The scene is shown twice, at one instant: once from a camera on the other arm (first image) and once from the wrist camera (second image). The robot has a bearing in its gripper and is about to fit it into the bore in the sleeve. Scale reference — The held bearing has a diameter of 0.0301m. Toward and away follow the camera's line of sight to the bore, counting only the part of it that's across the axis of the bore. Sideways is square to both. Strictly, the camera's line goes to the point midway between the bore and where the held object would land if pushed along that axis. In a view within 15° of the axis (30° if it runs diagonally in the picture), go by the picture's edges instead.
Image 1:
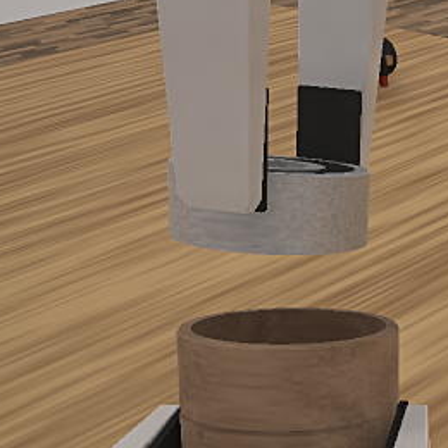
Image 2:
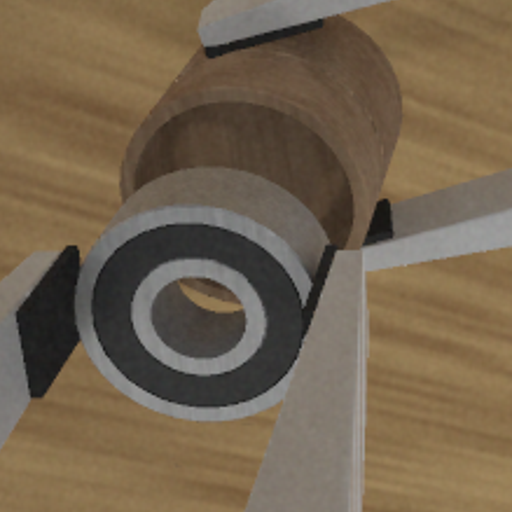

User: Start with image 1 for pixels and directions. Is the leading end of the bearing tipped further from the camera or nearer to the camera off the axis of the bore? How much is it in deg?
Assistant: Further, 4°

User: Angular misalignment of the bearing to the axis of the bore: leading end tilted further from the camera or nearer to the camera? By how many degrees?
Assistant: Further, 4°

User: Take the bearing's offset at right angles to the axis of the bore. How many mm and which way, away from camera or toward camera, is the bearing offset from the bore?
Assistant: 1.3 mm away from the camera.

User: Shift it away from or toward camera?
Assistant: Toward

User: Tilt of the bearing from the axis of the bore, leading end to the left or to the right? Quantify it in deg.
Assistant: Left, 2°

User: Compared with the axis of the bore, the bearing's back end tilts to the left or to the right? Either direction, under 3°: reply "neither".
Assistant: neither
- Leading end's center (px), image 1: (271, 237)
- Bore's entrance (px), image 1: (290, 325)
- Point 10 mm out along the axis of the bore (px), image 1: (289, 263)
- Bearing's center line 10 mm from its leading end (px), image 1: (271, 173)
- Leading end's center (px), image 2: (220, 273)
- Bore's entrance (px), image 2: (244, 201)
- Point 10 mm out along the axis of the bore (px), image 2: (225, 238)
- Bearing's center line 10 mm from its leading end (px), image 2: (201, 311)
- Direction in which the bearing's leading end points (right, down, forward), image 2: [-0.03, -0.38, 0.93]
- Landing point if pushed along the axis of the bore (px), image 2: (247, 221)
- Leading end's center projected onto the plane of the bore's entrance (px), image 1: (273, 323)
